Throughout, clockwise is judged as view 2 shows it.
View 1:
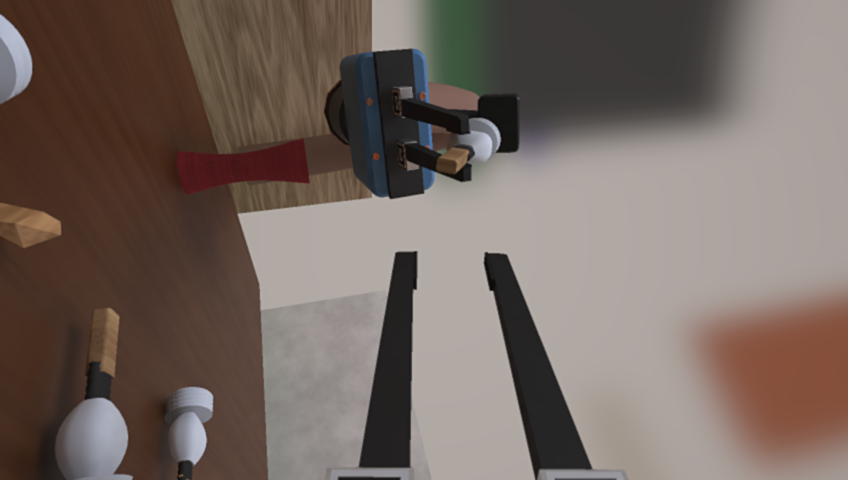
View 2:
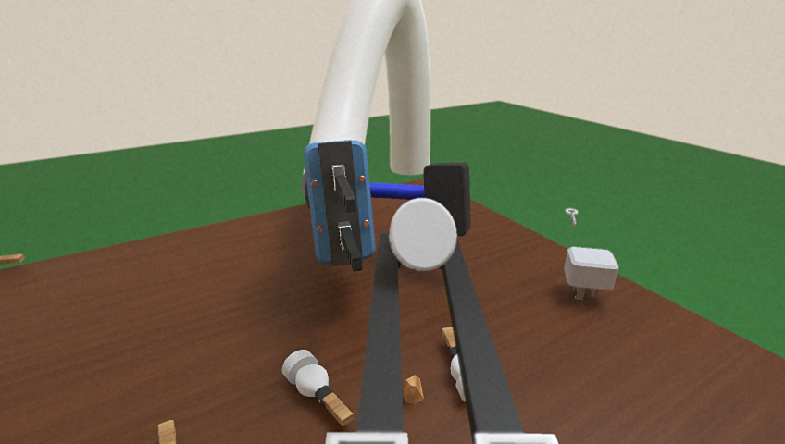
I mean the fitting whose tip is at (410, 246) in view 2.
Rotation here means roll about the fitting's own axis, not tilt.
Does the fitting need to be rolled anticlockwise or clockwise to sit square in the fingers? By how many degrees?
clockwise, 10.4°
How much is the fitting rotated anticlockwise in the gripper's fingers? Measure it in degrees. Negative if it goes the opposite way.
10.4
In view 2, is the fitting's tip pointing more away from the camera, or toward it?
away
